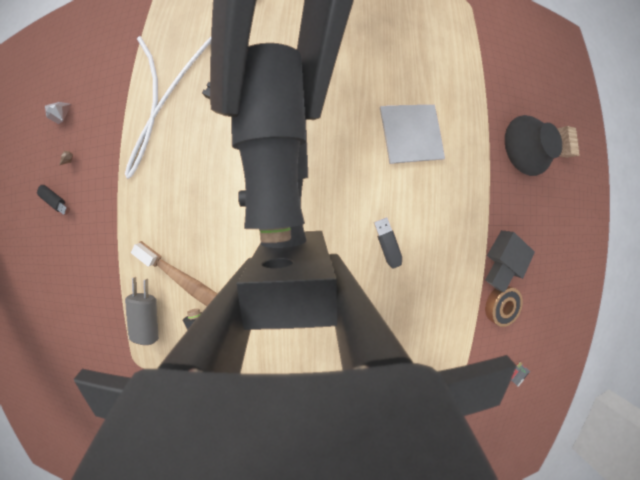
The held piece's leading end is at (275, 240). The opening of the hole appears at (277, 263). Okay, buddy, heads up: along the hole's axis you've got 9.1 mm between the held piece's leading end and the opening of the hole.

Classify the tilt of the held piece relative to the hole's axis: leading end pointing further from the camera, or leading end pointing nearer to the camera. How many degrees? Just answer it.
nearer, 5.1 deg
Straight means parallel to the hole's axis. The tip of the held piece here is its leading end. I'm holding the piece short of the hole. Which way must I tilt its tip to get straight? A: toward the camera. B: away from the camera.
B
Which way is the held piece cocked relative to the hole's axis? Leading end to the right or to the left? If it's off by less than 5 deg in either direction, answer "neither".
neither
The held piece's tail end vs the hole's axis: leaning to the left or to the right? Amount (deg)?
left, 0.6 deg
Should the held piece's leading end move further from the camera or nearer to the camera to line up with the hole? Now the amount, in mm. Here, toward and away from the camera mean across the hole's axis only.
0.0 mm
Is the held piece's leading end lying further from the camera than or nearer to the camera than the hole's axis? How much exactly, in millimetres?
0.0 mm
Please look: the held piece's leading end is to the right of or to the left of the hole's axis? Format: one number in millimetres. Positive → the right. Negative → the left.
0.0
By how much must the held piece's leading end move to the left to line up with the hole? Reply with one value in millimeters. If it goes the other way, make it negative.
0.0
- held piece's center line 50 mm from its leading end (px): (267, 110)
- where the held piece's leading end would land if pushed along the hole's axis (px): (277, 263)
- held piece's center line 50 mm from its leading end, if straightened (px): (268, 107)
